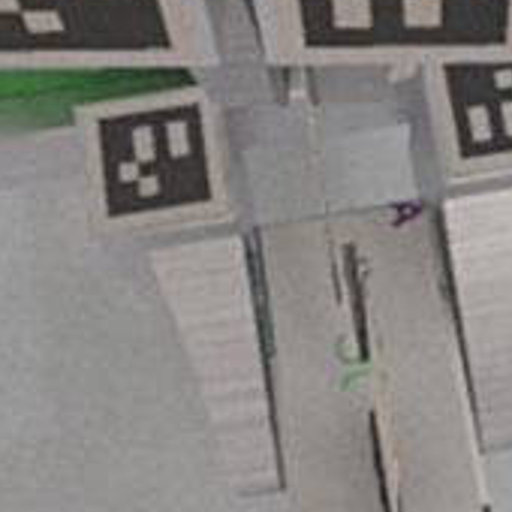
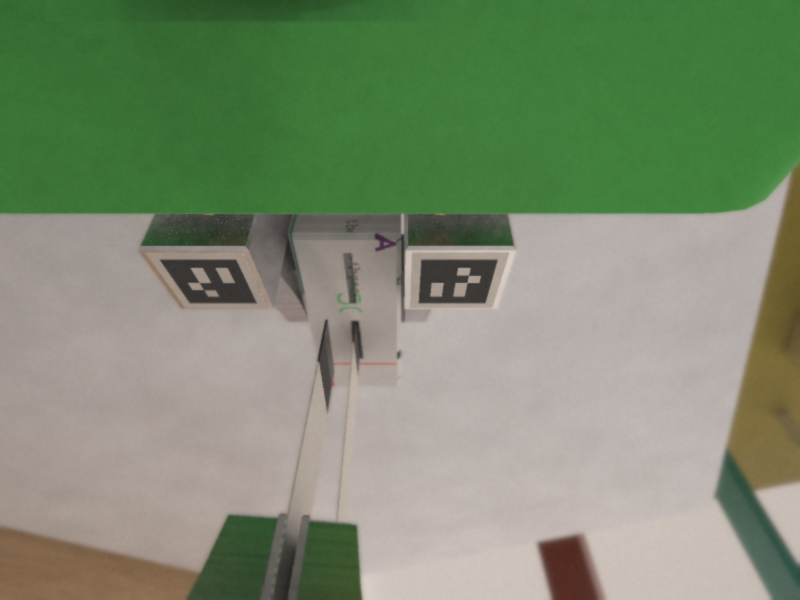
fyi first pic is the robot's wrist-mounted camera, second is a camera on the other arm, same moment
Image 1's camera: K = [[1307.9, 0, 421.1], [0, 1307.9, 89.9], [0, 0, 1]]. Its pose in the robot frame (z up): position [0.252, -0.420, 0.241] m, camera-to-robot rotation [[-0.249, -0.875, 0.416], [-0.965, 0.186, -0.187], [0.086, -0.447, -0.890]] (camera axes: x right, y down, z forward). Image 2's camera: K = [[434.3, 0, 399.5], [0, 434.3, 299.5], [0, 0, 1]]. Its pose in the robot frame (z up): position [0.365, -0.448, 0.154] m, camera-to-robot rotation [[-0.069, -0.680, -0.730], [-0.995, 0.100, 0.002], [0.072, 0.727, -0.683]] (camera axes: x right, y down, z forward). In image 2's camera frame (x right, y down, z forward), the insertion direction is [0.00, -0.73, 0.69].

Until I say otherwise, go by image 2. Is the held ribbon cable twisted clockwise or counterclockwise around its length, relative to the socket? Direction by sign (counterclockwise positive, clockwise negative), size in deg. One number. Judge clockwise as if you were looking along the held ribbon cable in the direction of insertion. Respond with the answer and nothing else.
-1

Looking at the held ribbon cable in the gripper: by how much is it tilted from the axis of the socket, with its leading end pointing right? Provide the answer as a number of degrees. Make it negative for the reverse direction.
1

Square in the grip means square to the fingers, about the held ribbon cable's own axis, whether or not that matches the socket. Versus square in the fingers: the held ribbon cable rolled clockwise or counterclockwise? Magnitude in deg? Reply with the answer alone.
counterclockwise, 9 degrees

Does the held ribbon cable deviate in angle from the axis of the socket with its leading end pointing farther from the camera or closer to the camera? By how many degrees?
farther, 7 degrees

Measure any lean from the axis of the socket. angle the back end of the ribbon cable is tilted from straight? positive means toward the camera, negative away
+7°
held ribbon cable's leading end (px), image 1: [330, 245]
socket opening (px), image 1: [356, 301]
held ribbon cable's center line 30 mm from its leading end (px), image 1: [308, 100]
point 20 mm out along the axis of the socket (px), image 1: [351, 247]
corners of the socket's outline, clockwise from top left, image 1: [340, 243], [354, 241], [374, 360], [359, 363]
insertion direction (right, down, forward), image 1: [-0.02, 0.44, 0.90]
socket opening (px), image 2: [350, 280]
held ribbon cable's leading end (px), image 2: [330, 346]
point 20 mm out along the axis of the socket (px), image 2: [341, 354]
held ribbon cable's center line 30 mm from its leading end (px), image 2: [301, 506]
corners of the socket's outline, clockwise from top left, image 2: [342, 254], [351, 254], [356, 304], [349, 304]
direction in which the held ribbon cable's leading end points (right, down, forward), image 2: [0.00, -0.64, 0.77]
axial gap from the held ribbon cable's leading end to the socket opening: 19.0 mm
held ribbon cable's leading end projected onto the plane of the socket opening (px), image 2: [339, 277]
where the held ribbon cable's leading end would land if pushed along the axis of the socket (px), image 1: [338, 296]

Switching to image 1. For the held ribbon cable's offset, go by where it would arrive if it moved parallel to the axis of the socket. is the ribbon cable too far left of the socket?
yes

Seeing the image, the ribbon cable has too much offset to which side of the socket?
The left
